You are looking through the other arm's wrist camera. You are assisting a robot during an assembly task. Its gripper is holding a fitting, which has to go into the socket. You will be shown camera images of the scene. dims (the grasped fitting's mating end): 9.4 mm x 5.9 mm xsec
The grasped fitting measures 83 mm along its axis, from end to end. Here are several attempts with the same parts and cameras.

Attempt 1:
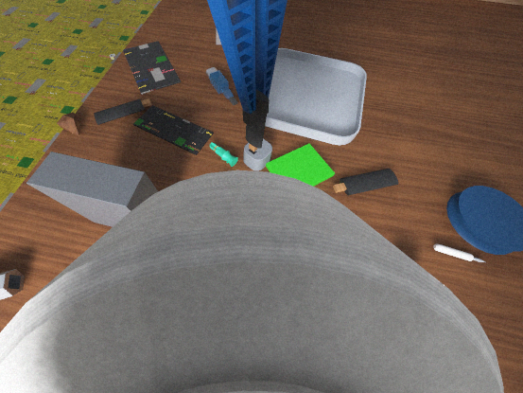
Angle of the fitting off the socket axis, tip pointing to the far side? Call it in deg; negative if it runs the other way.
0

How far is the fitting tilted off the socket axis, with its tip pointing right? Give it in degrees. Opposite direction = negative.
0

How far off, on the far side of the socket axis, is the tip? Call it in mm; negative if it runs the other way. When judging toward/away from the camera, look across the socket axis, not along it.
0.0

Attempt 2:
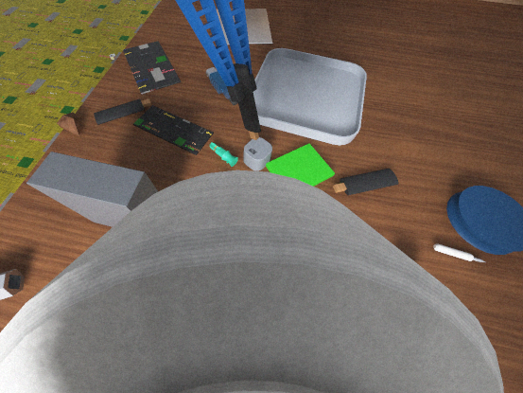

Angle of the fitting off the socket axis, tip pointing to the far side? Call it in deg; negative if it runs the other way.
-13

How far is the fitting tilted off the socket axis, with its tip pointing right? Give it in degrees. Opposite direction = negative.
+16

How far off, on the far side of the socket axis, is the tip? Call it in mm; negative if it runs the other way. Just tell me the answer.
+1.8

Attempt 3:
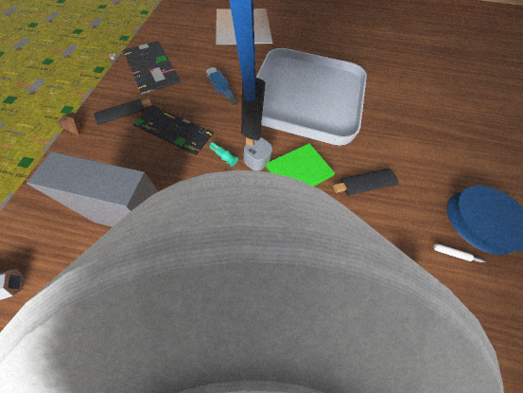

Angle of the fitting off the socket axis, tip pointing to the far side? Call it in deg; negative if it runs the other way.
-9

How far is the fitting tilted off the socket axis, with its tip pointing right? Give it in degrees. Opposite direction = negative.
+1

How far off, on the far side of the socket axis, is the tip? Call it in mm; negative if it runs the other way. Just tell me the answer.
+2.8

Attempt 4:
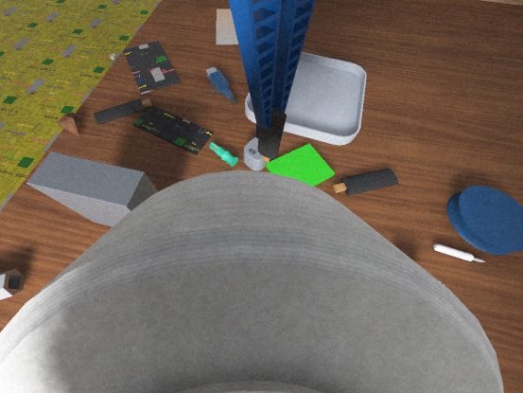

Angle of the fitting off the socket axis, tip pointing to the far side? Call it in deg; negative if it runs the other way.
+3

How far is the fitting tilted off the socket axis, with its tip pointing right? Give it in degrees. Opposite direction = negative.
+1

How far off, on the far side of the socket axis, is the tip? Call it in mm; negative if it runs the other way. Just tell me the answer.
-13.5

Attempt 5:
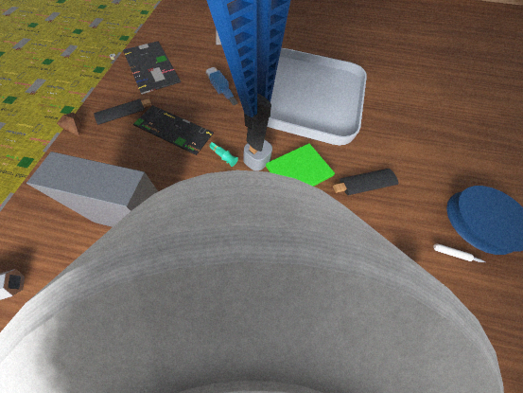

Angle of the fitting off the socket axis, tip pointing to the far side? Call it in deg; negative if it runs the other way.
+1

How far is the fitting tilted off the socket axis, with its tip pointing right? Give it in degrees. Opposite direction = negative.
-2

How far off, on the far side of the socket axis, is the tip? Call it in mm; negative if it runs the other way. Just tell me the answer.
-2.1

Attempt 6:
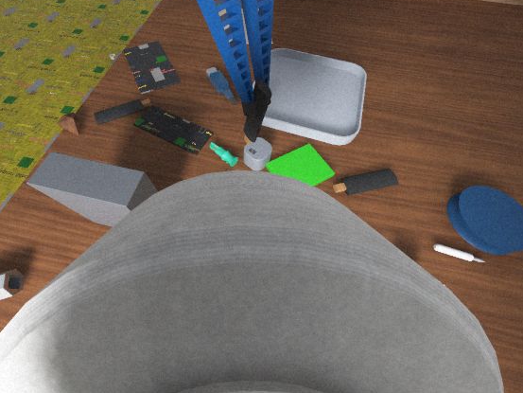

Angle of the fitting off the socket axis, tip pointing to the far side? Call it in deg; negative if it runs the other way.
+1

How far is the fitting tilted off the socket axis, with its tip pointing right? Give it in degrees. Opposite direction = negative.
-8

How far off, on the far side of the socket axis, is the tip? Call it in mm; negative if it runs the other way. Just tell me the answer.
+6.1

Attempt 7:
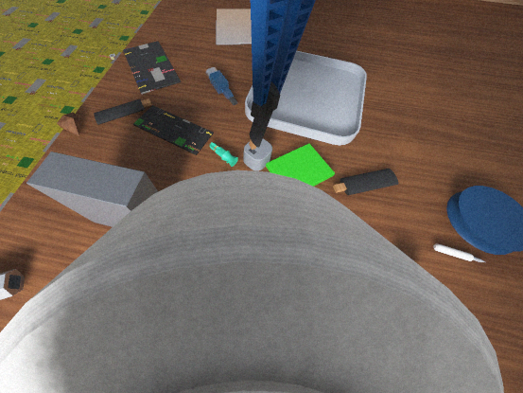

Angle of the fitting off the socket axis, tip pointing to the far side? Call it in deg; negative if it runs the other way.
-5

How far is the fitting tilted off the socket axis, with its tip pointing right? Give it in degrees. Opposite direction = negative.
-9

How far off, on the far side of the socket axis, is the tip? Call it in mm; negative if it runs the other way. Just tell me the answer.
-1.4

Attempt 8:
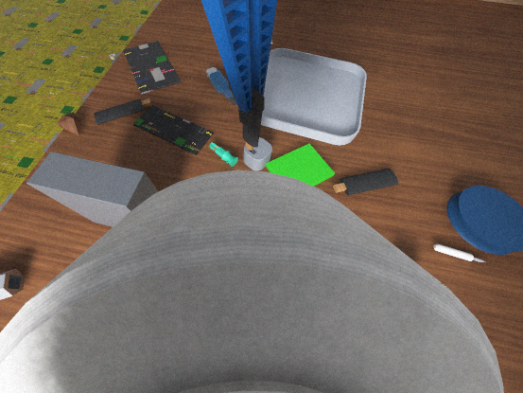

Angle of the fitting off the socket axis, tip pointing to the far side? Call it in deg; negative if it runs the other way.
0

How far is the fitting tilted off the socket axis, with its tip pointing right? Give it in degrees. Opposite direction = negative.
0
